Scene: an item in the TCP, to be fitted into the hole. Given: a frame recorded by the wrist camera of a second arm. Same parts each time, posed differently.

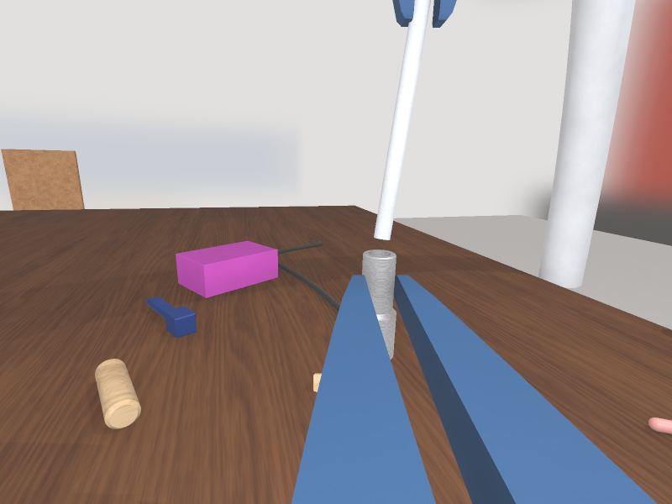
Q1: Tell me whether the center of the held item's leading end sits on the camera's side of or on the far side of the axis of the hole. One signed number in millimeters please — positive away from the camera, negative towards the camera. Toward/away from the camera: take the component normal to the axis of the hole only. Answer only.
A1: 4.3
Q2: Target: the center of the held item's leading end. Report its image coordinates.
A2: (381,238)
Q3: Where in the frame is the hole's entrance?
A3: (379,253)

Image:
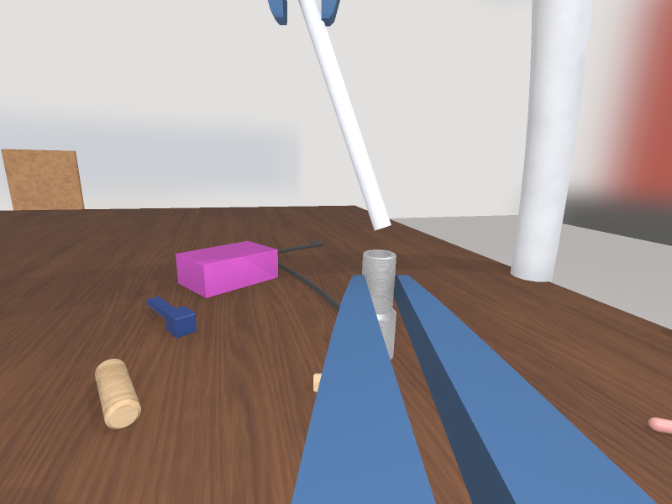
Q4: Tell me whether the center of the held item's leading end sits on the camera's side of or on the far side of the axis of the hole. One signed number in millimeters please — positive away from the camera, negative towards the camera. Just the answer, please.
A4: -4.1
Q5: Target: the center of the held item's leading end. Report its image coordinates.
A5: (382,227)
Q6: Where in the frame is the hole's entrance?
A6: (379,253)

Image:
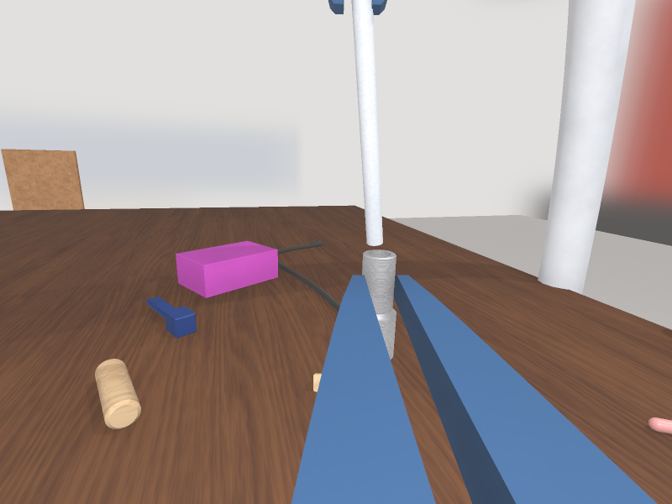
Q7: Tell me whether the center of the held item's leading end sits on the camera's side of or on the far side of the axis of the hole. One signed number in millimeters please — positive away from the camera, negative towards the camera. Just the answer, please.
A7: 5.1
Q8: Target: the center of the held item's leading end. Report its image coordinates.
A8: (374,242)
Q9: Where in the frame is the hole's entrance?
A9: (379,253)

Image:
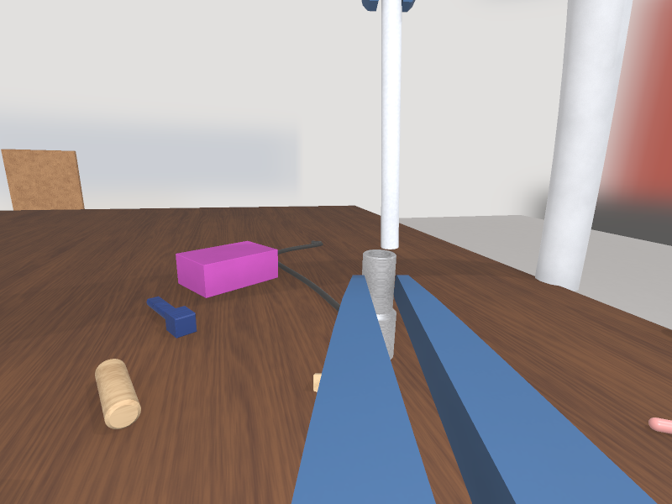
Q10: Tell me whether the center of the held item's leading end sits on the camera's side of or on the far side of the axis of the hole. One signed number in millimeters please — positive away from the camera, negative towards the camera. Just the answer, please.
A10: -2.6
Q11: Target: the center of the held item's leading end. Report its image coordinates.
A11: (389,247)
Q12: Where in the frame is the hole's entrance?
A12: (379,253)

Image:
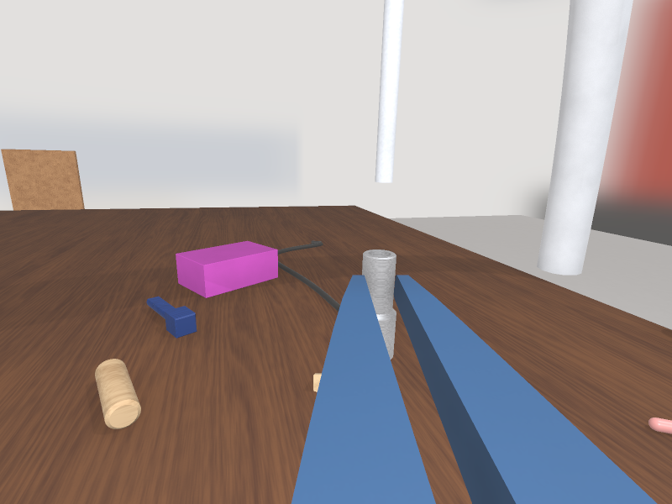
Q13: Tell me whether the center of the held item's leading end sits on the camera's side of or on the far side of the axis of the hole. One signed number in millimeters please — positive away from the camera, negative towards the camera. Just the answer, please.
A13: 0.0
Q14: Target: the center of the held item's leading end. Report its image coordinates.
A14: (383,182)
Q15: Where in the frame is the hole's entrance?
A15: (379,253)

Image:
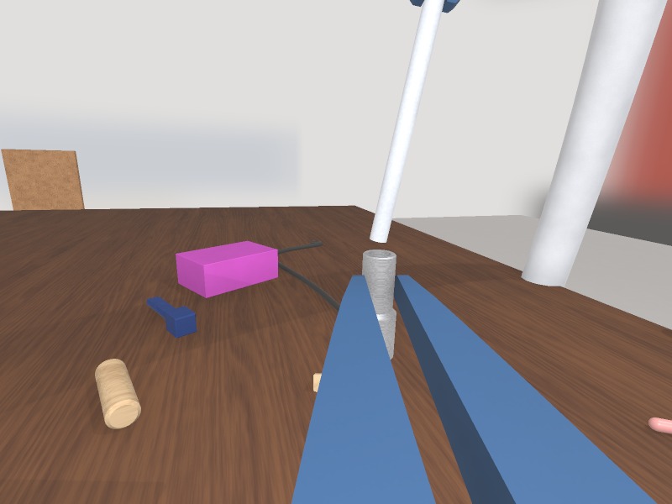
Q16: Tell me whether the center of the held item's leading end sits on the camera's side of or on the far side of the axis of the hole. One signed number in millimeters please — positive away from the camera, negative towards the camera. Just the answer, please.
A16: -2.4
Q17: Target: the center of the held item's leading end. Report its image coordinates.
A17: (378,240)
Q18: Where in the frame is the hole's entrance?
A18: (379,253)

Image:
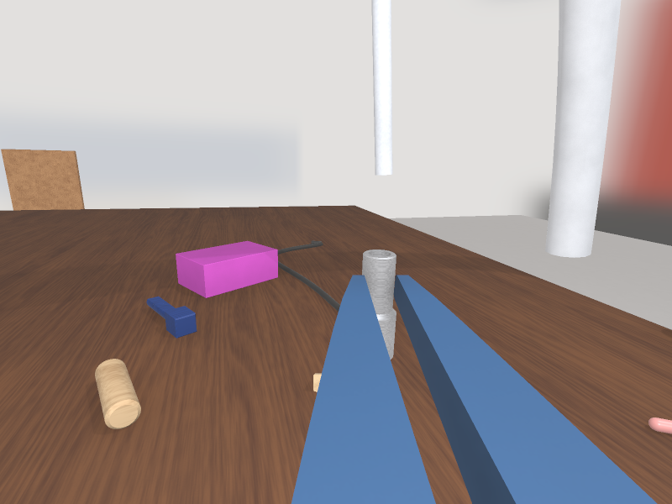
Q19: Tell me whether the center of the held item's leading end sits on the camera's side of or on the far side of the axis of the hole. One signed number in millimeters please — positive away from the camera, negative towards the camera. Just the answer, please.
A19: 3.0
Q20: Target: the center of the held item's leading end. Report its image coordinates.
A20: (383,174)
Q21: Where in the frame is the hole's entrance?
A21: (379,253)

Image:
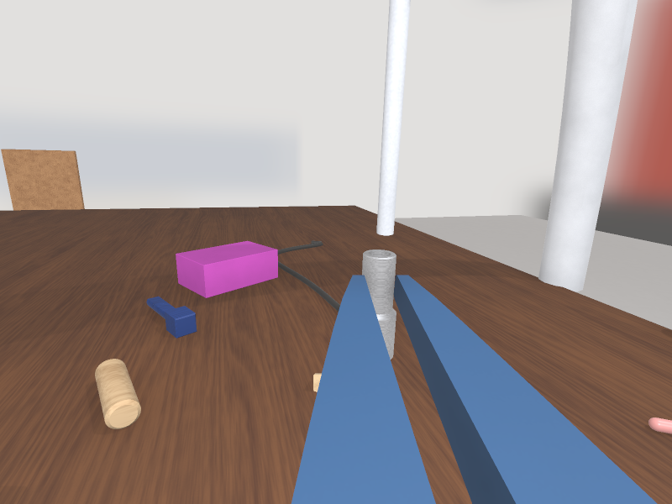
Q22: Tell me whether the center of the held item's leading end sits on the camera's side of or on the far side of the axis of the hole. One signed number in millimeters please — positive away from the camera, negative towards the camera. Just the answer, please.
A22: 0.7
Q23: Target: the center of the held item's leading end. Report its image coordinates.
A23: (385,232)
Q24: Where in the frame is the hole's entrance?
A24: (379,253)
